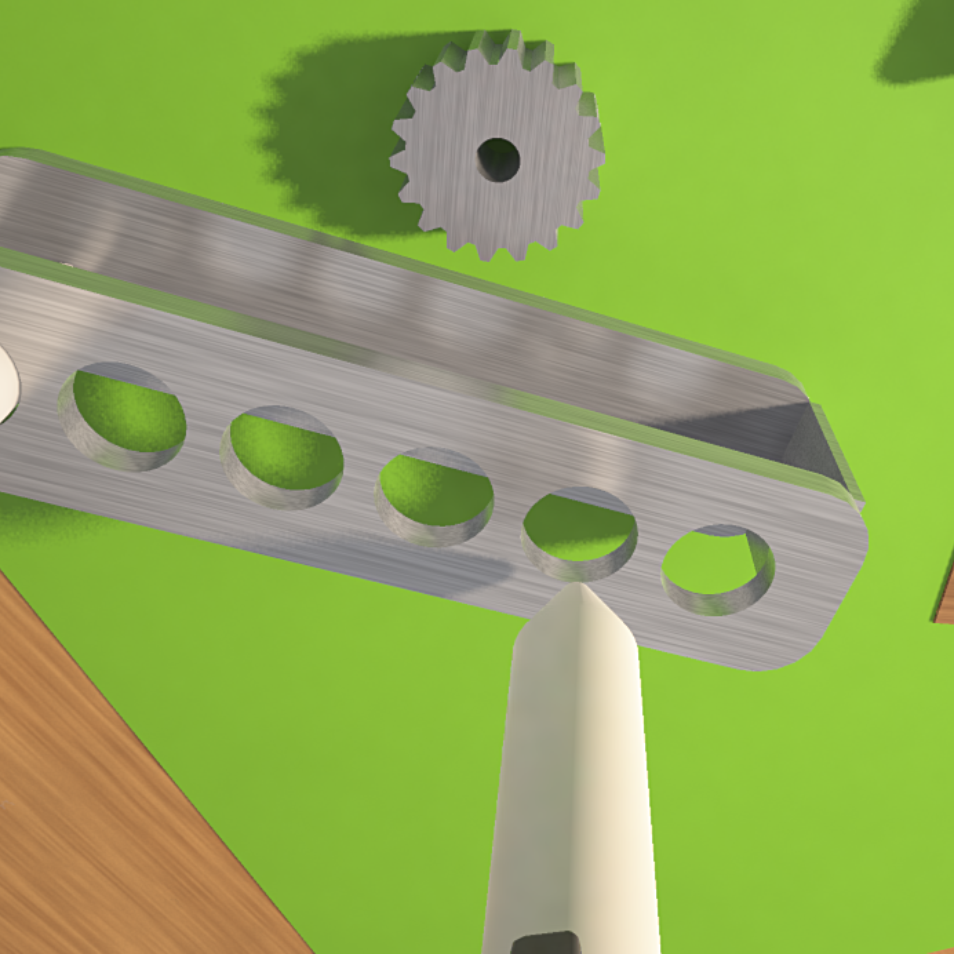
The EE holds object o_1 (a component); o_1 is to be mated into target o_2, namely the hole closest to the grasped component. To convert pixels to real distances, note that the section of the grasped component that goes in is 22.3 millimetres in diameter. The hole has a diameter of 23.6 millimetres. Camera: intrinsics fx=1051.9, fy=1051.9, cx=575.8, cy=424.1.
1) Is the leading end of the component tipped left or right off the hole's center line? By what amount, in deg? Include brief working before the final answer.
Leading end at [576, 593]
50 mm back along its center line: [573, 777]
If it were straight, that would be at [581, 798]
The difference has a component of 7.0 px left
At about 6.55 px/mm, that's 7.0 / 6.55 = 1.1 mm
Its back end leans asin(1.1 / 50) = 1° that way, so its leading end points right
Answer: Right, 1°

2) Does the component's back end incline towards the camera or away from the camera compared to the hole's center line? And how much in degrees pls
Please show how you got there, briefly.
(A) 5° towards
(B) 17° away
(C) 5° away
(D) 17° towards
Leading end at [576, 593]
50 mm back along its center line: [573, 777]
If it were straight, that would be at [581, 798]
The difference has a component of 20.0 px towards the camera
At about 4.61 px/mm, that's 20.0 / 4.61 = 4.3 mm
Its back end leans asin(4.3 / 50) = 5° that way, so its leading end points away from the camera
Answer: A

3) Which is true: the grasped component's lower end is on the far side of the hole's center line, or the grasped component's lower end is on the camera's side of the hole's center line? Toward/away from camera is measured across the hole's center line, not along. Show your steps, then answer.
Leading end at [576, 593], hole at [579, 535]
Gap along the axis ≈ 10.4 mm
Pushed straight in, it lands at [575, 561]
Its miss has a component of 25.7 px away from the camera
Scale that way ≈ 4.03 px/mm
Offset = 25.7 / 4.03 = 6.4 mm
Answer: Far side

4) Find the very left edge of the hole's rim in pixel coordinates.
[520, 537]

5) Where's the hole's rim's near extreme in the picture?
[578, 486]

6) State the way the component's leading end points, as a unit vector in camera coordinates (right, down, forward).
[0.01, -0.41, 0.91]

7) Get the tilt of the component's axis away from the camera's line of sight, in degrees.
33°

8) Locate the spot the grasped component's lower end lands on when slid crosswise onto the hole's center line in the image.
[580, 567]

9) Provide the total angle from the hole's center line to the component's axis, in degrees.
5°
